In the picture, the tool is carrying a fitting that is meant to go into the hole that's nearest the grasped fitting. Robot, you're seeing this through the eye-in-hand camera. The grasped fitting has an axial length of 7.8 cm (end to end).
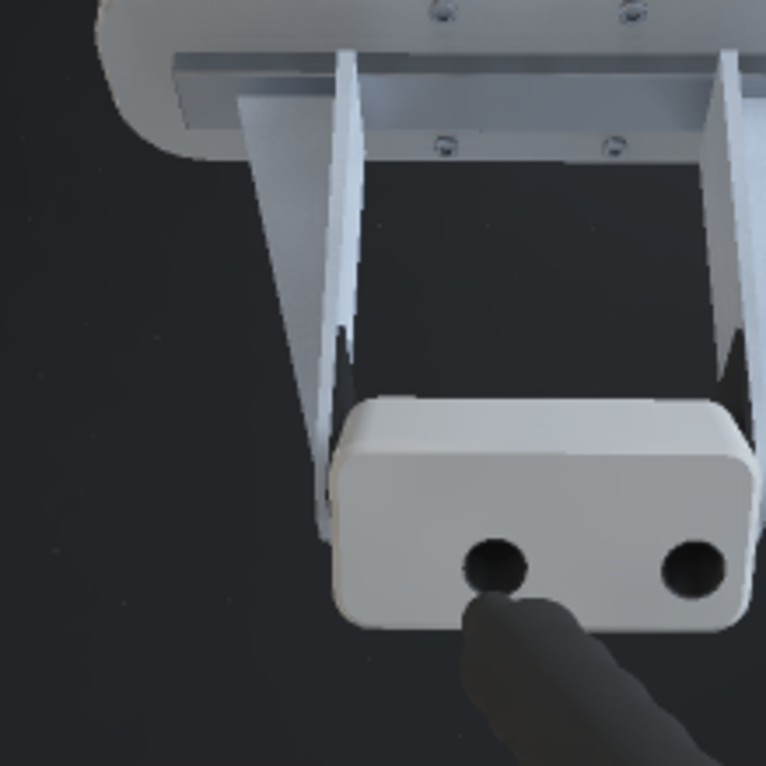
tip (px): (488, 617)
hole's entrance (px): (495, 568)
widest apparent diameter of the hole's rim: 60 px
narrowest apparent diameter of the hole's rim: 55 px
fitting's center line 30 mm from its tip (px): (573, 717)
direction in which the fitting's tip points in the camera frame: [-0.32, -0.38, 0.87]
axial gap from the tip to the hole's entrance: 15 mm
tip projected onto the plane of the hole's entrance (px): (488, 574)
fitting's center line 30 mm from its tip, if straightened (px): (489, 724)
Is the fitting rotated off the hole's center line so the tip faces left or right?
left
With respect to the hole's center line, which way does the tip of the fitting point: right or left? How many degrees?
left, 20°
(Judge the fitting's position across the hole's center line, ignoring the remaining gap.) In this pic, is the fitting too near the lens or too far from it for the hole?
Too far
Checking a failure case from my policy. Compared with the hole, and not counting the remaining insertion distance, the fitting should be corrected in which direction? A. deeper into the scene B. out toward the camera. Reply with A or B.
B
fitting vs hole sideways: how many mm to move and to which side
1 mm, right
